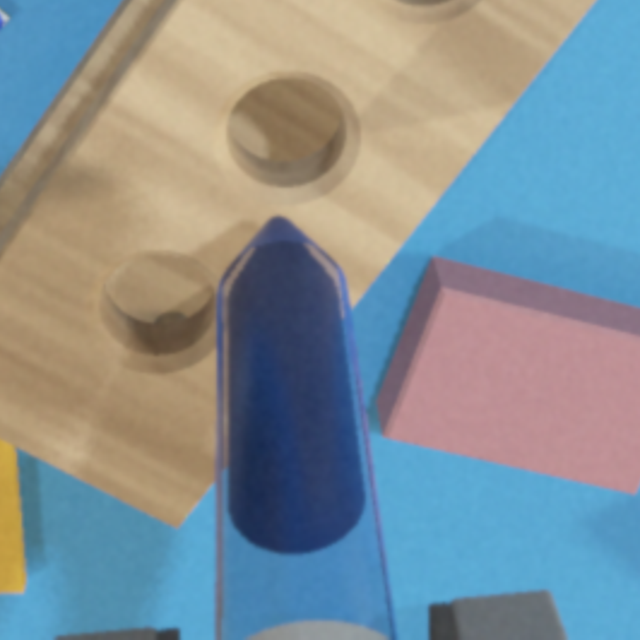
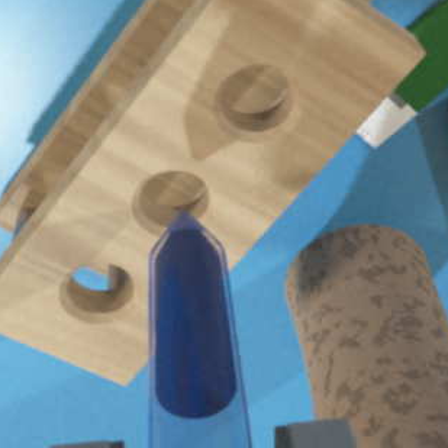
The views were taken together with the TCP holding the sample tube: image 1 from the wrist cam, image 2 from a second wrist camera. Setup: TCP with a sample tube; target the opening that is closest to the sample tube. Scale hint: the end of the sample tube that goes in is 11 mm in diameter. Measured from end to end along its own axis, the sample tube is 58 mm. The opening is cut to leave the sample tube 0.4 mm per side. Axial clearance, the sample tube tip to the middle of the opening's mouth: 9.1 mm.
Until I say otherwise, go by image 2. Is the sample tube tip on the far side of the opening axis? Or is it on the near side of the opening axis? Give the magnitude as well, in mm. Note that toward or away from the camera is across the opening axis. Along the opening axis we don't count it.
4.3 mm to the near side
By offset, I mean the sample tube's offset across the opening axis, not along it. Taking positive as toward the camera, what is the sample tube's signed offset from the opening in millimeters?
+4.3 mm
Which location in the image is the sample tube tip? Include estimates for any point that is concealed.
(184, 219)
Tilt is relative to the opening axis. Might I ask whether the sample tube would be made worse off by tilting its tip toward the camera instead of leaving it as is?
No
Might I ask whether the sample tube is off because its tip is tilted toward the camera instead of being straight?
No
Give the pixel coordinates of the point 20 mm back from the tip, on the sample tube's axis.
(191, 312)
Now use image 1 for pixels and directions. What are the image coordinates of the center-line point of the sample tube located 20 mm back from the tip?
(288, 378)
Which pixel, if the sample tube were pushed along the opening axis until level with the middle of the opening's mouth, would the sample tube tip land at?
(275, 180)
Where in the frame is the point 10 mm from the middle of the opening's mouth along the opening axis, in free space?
(291, 189)
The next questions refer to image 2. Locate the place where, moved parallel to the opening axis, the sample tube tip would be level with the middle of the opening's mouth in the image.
(182, 182)
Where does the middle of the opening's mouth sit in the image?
(175, 204)
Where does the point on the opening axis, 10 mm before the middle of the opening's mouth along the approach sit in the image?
(177, 246)
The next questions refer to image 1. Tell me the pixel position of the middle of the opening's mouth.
(287, 139)
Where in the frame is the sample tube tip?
(278, 228)
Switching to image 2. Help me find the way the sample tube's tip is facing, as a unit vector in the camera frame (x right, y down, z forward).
[-0.07, -0.37, 0.92]
